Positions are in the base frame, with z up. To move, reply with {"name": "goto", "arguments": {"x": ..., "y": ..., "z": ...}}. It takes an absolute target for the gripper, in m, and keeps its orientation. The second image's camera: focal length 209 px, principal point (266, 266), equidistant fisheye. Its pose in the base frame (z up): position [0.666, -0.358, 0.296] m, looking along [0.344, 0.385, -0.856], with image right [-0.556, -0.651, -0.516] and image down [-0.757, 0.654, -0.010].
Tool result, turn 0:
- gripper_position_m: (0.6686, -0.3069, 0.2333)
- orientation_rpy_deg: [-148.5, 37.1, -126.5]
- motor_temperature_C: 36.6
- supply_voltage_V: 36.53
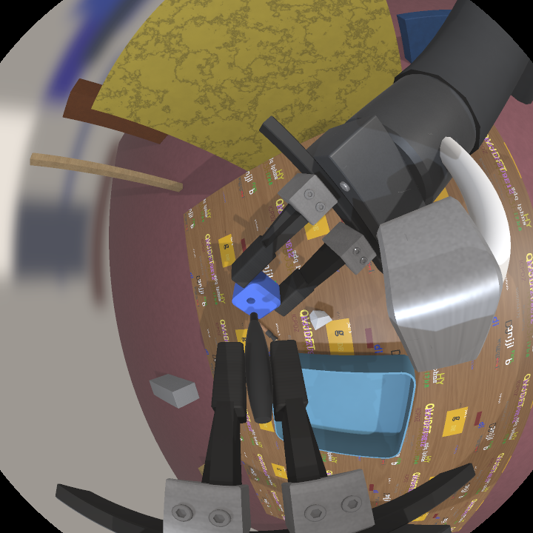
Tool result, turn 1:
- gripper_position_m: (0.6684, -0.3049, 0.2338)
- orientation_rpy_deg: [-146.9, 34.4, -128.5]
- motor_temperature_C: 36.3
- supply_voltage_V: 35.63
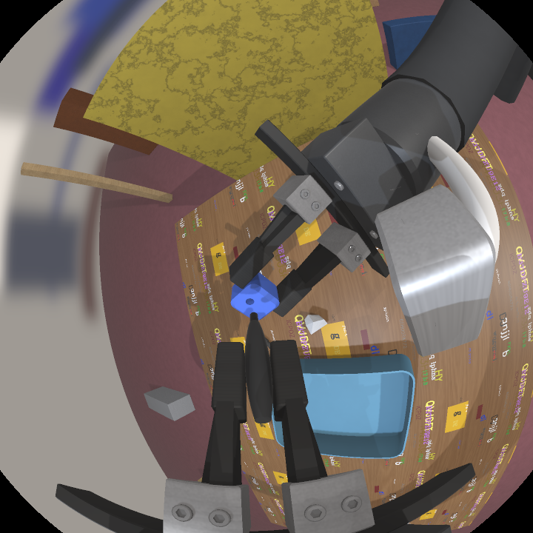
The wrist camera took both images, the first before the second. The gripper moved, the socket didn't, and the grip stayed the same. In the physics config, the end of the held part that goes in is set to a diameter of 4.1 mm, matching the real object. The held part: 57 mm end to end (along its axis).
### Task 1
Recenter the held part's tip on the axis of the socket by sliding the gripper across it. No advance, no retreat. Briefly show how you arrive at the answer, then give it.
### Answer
Now at (0.6684, -0.3049, 0.2338)
Move by (0.0010, 0.0012, 0.0011)
x: 0.6684 + 0.0010 = 0.6694
y: -0.3049 + 0.0012 = -0.3037
z: 0.2338 + 0.0011 = 0.2349
So: {"name": "goto", "arguments": {"x": 0.6694, "y": -0.3037, "z": 0.2349}}
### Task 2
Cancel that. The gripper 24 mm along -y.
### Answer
{"name": "goto", "arguments": {"x": 0.6684, "y": -0.3289, "z": 0.2338}}
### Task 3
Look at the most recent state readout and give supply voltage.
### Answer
35.63 V
